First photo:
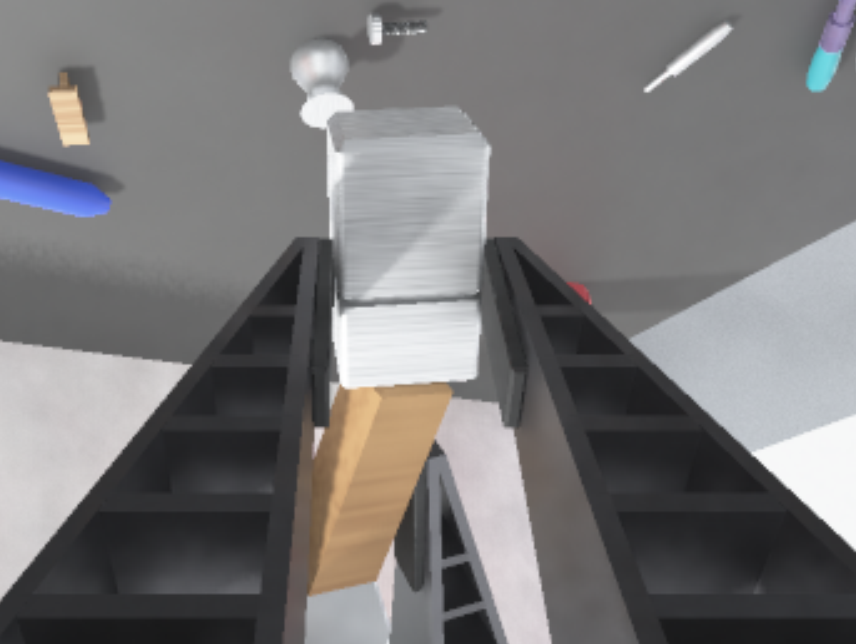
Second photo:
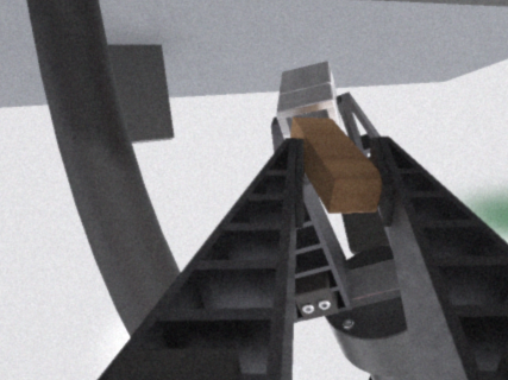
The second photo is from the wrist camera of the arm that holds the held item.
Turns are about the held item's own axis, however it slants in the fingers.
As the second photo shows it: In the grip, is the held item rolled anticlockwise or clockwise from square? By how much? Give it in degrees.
Clockwise, 10°
